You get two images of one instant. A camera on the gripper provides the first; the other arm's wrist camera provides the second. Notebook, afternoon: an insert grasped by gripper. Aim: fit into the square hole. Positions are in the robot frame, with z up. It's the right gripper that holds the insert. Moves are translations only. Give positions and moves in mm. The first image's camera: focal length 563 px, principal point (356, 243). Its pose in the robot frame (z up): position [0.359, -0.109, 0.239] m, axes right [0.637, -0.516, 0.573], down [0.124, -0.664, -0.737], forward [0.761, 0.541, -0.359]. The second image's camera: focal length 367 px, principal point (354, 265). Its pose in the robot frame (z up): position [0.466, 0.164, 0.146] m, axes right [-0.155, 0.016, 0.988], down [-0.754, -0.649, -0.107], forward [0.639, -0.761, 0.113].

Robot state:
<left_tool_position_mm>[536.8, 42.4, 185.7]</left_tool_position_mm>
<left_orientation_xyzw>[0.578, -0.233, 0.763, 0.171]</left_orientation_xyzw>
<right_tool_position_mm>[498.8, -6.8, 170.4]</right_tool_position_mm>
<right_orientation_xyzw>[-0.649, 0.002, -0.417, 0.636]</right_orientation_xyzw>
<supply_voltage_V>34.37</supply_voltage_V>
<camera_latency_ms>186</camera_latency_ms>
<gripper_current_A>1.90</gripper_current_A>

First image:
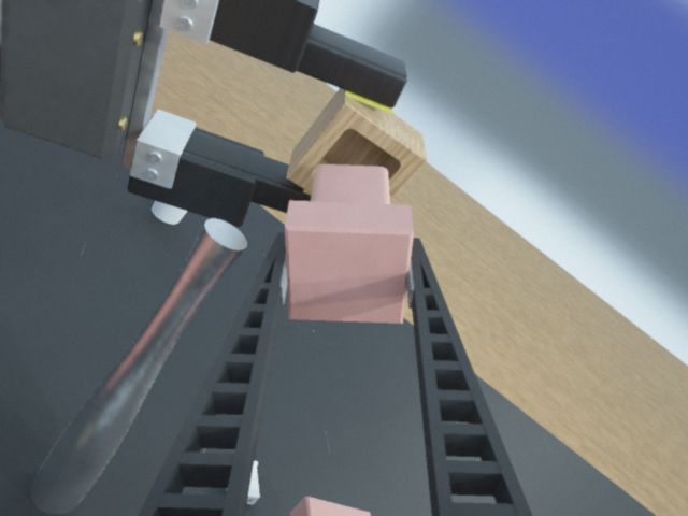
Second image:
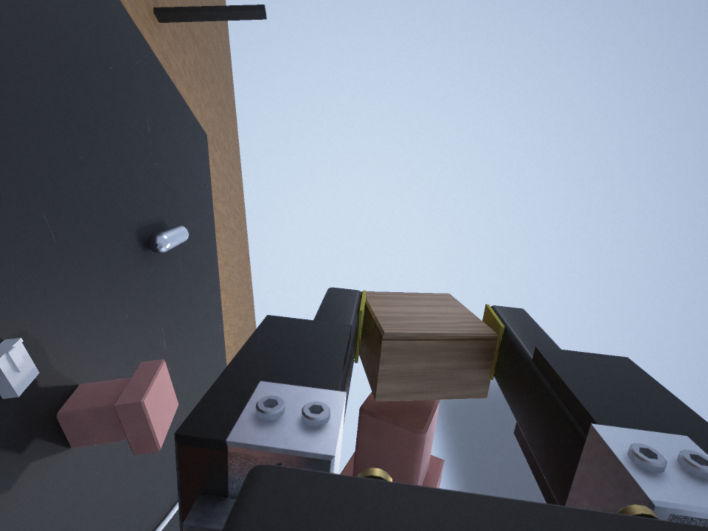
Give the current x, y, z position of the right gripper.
[498.8, -6.8, 170.4]

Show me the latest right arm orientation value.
[-0.649, 0.002, -0.417, 0.636]
